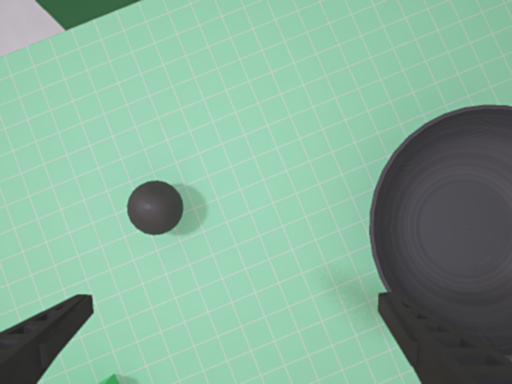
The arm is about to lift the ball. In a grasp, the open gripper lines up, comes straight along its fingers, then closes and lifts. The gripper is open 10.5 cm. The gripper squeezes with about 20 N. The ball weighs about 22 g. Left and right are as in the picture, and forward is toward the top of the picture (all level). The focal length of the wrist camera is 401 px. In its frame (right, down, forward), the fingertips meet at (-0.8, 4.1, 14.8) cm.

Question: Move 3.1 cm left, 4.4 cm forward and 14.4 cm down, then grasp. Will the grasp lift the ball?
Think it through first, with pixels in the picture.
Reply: Open fingertips: (135, 204) and (277, 203)
Their height above the table: 2.9 cm
Way in: a finger hits the ball at (131, 210).
Answer: No.

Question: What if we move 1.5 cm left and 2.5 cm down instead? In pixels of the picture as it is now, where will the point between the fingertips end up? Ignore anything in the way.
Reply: (204, 291)

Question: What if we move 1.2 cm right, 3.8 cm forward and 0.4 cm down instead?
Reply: (267, 199)

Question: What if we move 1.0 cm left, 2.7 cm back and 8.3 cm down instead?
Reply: (227, 321)

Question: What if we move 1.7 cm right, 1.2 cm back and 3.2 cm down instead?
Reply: (277, 316)
